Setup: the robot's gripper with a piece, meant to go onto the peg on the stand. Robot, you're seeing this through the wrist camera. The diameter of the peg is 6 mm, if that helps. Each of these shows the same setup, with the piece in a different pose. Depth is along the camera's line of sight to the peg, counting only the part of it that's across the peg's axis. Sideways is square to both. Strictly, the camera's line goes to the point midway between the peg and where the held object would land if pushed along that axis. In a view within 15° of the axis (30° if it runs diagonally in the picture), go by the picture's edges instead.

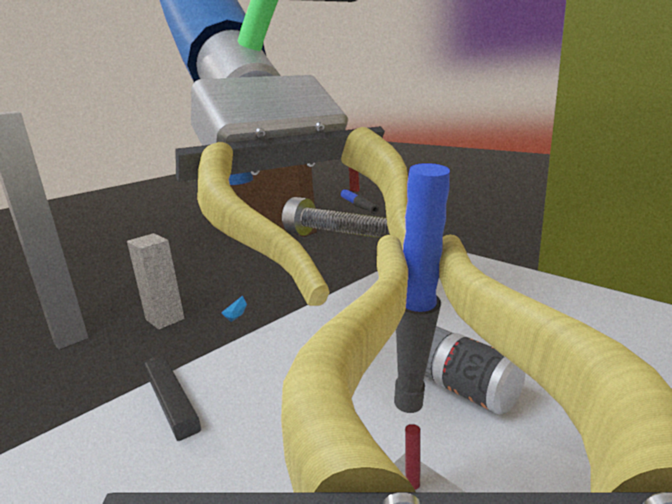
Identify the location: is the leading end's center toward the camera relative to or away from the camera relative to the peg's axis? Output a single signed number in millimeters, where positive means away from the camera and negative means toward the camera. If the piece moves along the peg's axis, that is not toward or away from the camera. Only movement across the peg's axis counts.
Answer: 0.6
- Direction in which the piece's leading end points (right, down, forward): [0.01, 0.88, 0.47]

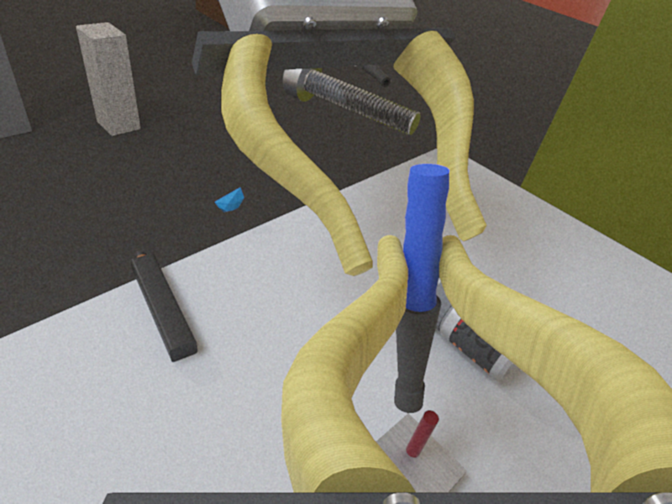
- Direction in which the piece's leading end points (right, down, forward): [0.01, 0.88, 0.47]

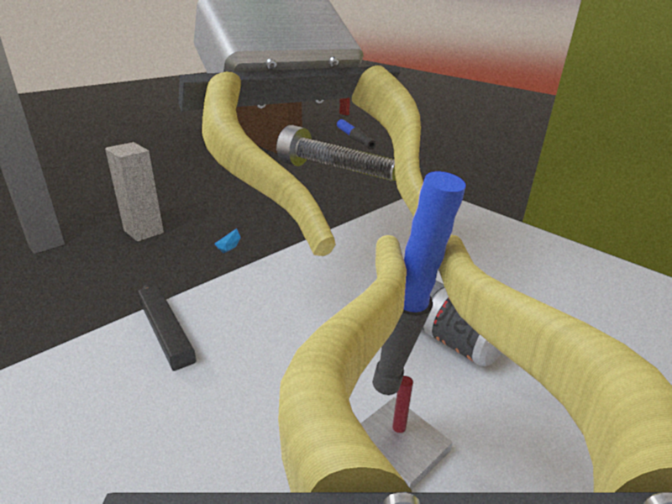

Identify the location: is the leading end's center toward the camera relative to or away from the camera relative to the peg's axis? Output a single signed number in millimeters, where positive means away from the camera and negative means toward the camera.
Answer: -4.9
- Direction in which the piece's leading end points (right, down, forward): [-0.12, 0.79, 0.60]

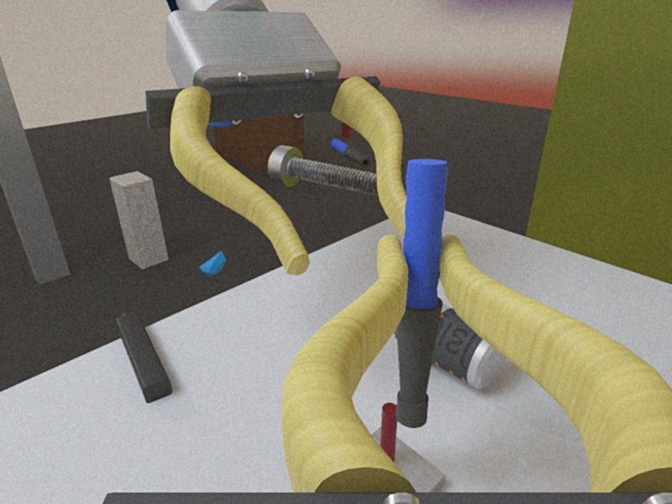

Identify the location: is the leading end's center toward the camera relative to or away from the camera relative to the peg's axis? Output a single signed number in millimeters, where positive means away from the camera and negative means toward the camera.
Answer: -4.2
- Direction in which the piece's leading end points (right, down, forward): [0.00, 0.94, 0.33]

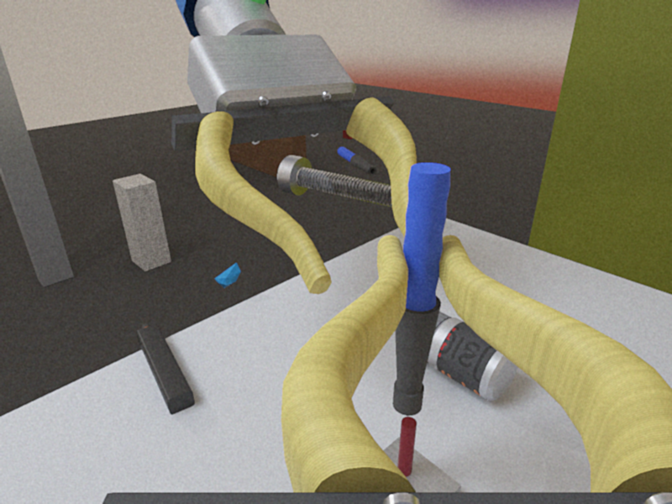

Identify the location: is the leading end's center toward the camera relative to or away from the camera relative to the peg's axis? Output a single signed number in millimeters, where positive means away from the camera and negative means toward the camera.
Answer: -1.7
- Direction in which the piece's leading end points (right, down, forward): [0.00, 0.89, 0.45]

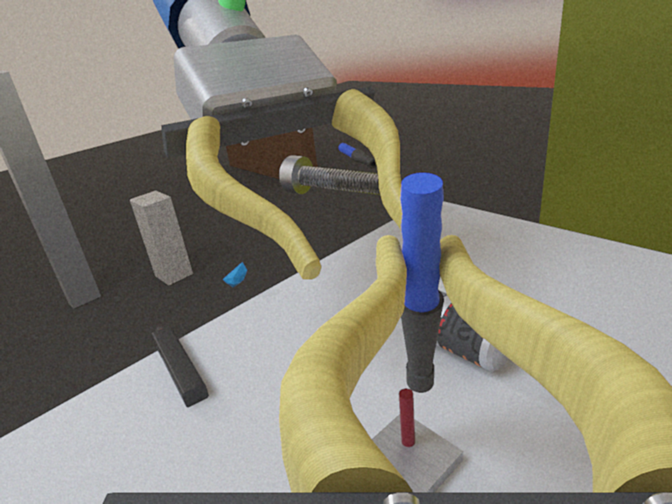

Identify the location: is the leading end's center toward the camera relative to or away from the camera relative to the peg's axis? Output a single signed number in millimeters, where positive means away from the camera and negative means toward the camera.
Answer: 0.7
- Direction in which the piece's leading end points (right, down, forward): [0.11, 0.78, 0.62]

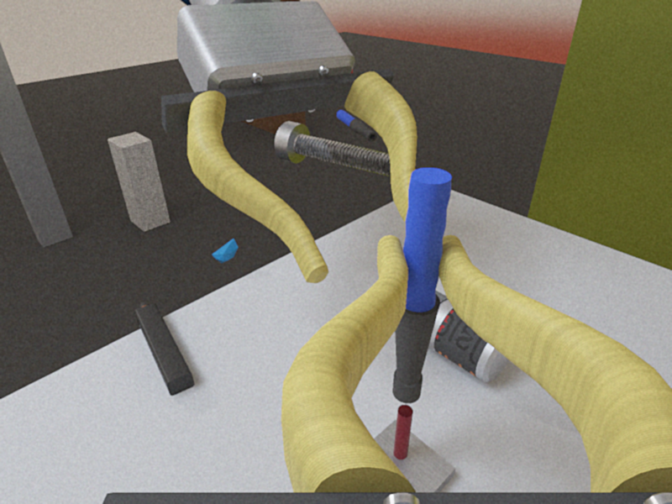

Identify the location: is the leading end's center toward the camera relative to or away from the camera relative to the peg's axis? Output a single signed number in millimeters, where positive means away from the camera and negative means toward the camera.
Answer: 2.4
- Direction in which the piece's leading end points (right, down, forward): [0.01, 0.84, 0.55]

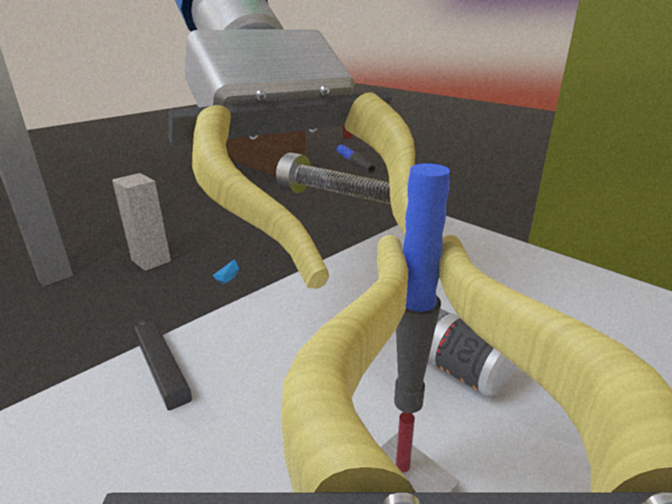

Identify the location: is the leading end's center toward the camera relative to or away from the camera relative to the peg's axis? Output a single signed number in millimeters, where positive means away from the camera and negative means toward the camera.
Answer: 0.0
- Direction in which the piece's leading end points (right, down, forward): [0.01, 0.88, 0.47]
